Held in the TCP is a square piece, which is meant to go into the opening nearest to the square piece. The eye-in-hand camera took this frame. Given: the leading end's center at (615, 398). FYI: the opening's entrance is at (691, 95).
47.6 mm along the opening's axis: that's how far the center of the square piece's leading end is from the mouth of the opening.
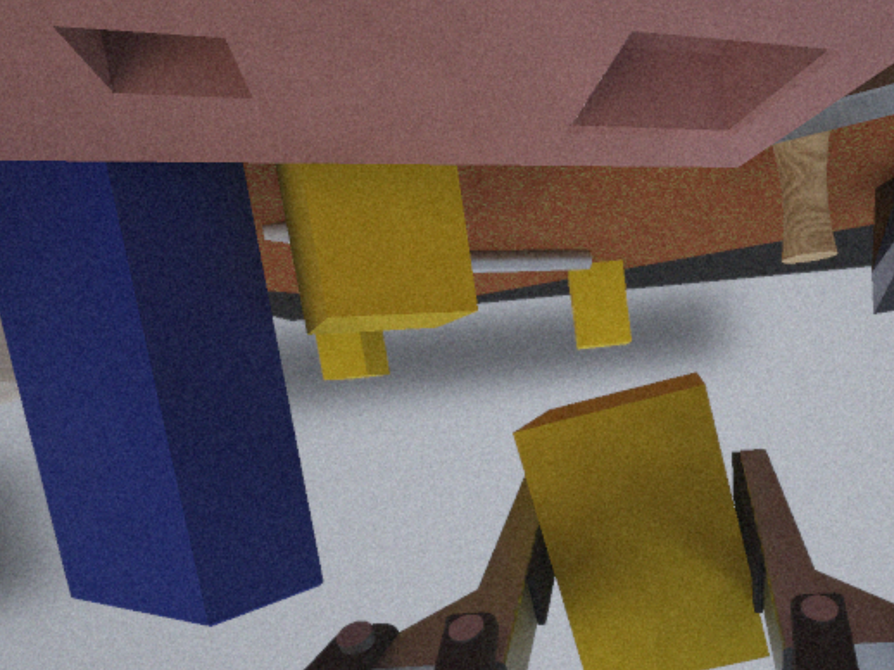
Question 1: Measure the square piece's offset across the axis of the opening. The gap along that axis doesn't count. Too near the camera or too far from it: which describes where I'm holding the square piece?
Too near the camera.
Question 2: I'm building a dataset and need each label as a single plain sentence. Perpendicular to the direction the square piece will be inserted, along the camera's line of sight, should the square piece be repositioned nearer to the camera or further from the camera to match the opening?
It should be repositioned further from the camera.
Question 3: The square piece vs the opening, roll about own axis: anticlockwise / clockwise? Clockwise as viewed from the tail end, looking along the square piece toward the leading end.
Anticlockwise
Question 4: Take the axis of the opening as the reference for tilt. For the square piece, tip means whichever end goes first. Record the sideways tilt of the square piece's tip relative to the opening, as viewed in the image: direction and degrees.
Left, 8°
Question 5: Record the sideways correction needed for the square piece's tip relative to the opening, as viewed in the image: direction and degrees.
Right, 8°
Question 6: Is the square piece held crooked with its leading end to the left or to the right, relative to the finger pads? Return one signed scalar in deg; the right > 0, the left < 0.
-10
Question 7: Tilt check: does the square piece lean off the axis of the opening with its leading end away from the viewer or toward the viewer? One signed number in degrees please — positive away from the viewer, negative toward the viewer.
-3
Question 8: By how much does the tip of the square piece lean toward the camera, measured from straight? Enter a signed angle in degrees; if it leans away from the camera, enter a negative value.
3°
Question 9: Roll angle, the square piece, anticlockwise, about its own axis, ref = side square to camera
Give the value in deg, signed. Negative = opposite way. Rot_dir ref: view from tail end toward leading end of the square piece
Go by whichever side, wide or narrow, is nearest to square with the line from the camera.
6
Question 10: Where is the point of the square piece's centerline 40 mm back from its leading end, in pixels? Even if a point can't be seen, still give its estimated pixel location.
(671, 607)
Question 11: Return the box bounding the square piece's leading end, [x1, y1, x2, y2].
[512, 371, 705, 433]
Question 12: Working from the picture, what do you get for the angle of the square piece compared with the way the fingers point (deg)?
70 degrees
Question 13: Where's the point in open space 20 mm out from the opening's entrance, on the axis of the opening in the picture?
(703, 222)
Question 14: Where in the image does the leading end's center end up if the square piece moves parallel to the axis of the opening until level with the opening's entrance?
(581, 107)
